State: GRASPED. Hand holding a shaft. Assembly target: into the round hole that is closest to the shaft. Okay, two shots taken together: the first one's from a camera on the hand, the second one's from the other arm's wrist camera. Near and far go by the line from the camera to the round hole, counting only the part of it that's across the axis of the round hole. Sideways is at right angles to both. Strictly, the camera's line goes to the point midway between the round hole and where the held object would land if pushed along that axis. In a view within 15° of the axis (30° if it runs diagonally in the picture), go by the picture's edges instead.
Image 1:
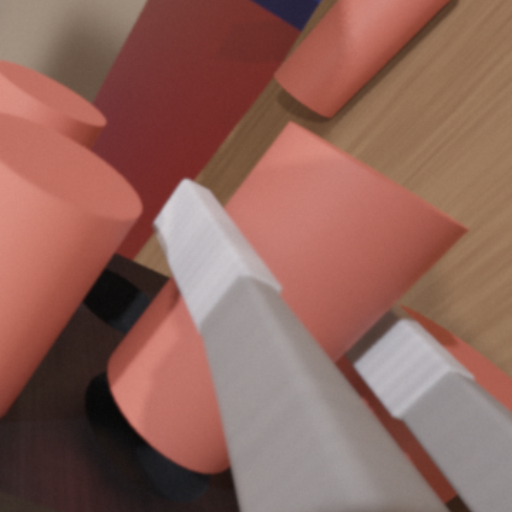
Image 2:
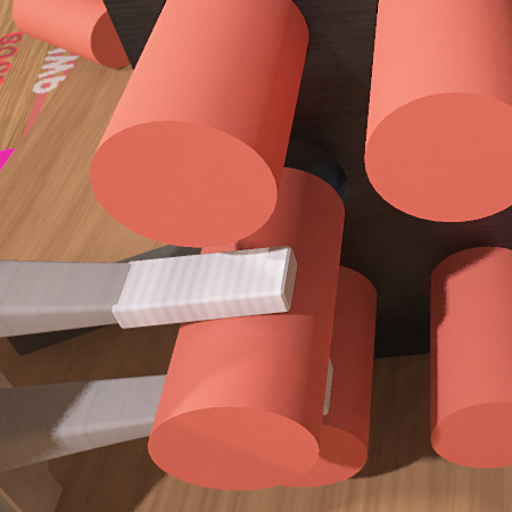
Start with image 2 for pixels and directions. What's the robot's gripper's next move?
It's lined up and straight, so slide it straight in.
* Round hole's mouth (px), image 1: [147, 429]
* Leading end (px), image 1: [170, 402]
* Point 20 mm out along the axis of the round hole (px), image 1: [205, 362]
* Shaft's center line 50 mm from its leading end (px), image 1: [348, 200]
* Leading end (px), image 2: [280, 211]
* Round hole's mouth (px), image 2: [285, 185]
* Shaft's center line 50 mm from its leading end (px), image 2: [240, 420]
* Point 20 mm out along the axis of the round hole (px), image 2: [272, 251]
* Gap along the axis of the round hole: 8.3 mm
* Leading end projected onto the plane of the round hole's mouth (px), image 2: [285, 185]
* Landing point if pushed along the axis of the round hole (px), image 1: [148, 429]
